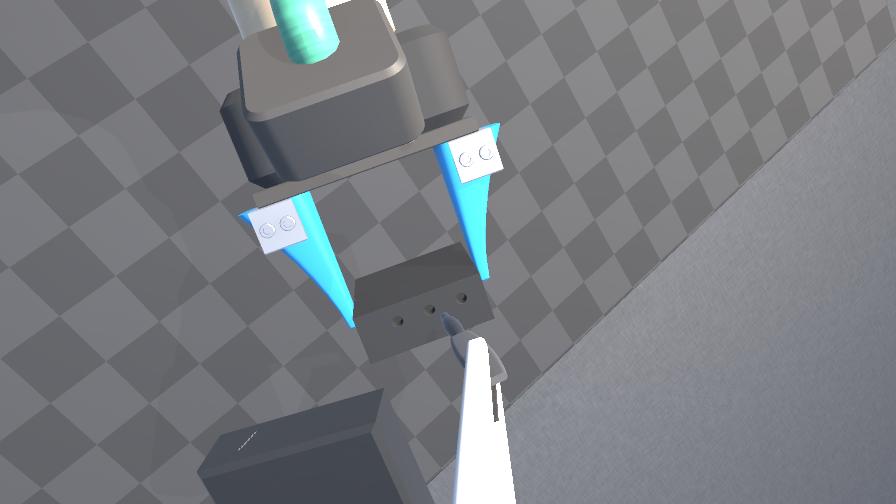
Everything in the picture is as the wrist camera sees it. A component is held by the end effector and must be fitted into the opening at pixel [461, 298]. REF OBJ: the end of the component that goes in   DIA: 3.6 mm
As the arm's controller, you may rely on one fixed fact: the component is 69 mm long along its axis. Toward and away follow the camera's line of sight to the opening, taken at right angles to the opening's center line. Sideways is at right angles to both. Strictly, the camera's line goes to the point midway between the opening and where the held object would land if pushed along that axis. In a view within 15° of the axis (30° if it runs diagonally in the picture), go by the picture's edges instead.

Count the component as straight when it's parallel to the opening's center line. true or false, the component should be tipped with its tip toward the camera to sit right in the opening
true
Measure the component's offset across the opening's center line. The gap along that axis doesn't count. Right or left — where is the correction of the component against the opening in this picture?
Right
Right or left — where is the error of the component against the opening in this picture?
Left
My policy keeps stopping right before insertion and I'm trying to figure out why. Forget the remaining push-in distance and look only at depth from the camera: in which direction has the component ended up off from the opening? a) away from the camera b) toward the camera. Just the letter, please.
a
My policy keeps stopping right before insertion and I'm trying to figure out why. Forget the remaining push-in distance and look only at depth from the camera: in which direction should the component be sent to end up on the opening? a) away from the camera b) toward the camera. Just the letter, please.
b
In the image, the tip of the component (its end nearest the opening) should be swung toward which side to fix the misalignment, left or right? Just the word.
right
